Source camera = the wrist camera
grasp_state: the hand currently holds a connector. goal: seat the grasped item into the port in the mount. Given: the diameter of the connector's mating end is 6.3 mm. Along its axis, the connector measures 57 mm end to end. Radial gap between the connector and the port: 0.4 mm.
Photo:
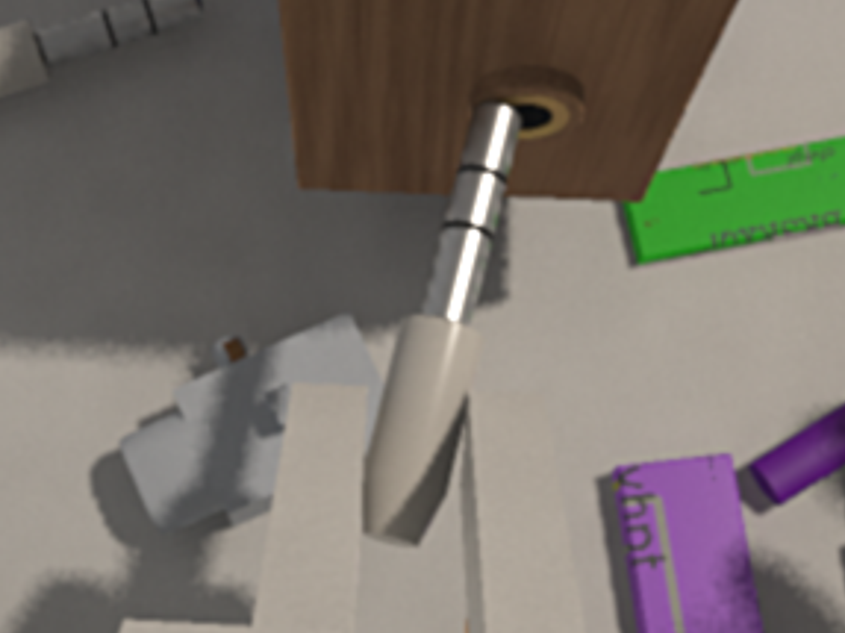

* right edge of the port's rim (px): x=553, y=116
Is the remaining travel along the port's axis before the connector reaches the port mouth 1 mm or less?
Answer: yes
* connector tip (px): x=498, y=110
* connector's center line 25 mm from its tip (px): x=451, y=294
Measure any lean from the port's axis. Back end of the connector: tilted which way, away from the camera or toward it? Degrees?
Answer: Away from the camera, 2°
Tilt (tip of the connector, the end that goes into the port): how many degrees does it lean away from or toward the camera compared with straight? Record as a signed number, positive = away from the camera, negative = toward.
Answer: -2°
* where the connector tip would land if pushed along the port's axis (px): x=498, y=106
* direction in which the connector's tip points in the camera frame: [0.25, -0.96, 0.13]
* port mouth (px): x=525, y=116
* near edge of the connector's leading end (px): x=498, y=102
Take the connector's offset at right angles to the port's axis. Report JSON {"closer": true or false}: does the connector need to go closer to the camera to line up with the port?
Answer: {"closer": false}
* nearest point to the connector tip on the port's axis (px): x=525, y=121
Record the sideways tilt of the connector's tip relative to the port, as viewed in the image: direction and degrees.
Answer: Right, 12°
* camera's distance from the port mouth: 17.7 cm
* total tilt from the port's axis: 12°
